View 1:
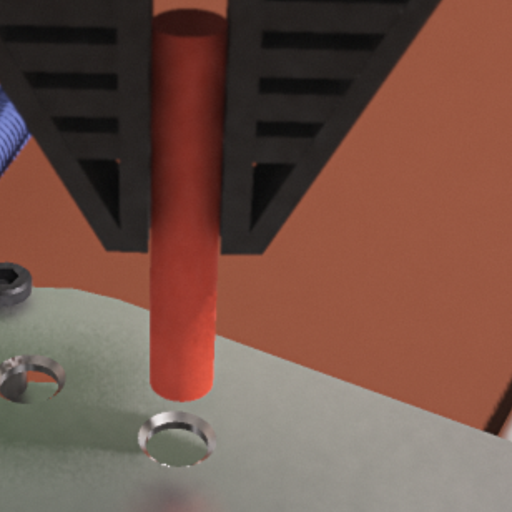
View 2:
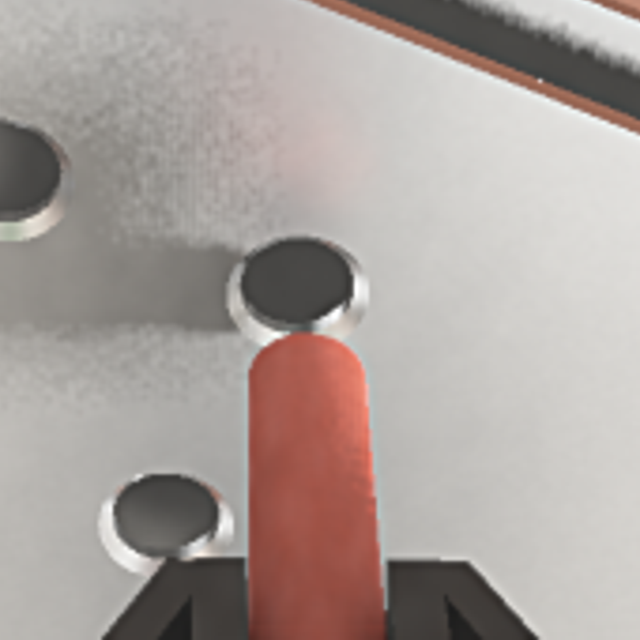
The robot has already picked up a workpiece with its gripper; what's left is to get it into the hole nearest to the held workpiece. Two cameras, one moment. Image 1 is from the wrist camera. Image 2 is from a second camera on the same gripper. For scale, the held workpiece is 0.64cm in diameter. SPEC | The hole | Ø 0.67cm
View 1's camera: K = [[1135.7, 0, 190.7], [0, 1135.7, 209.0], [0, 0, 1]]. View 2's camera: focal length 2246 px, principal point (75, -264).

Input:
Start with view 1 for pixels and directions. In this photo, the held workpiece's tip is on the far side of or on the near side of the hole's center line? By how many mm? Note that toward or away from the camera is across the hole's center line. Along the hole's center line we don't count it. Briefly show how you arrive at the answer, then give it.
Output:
View 1: leading end at (181, 380), hole at (177, 438)
View 2: leading end at (306, 382), hole at (297, 295)
Let g be the gap along the axis, d the offset away from view 1's camera, and s the offset to the right in view 1
s ≈ 0.0 mm
In view 1 it looks 5.7 mm out along the axis: 0.72 g + 0.69 d = 5.7
In view 2 it looks 4.6 mm out along the axis: 0.59 g - 0.8 d + 0.08 s = 4.6
Solving: g = 7.9 mm, d = 0.1 mm
So: far side, 0.1 mm
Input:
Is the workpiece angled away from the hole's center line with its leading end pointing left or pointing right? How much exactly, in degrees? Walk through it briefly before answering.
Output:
Leading end at (181, 380)
30 mm back along its center line: (187, 114)
If it were straight, that would be at (199, 117)
The difference has a component of 12.2 px left
At about 11.51 px/mm, that's 12.2 / 11.51 = 1.1 mm
Its rear end leans asin(1.1 / 30) = 2° that way, so its leading end points right
So: right, 2 deg
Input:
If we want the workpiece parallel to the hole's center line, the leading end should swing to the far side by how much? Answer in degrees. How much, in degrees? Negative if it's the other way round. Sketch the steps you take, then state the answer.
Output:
If it were straight, the workpiece would be seen about 49° from end-on
It's seen about 50° from end-on
Its rear end leans 50 - 49 = 1° to the far side, so its leading end points to the near side
So: 1
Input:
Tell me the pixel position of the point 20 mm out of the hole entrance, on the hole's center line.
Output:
(188, 284)
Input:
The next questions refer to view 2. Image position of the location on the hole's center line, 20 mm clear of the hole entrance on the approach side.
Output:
(321, 539)
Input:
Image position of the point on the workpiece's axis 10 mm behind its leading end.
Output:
(312, 506)
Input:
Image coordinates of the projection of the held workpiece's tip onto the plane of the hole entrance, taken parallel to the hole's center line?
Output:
(297, 294)
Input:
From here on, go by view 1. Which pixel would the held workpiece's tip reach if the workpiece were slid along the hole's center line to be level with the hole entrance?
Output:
(177, 438)
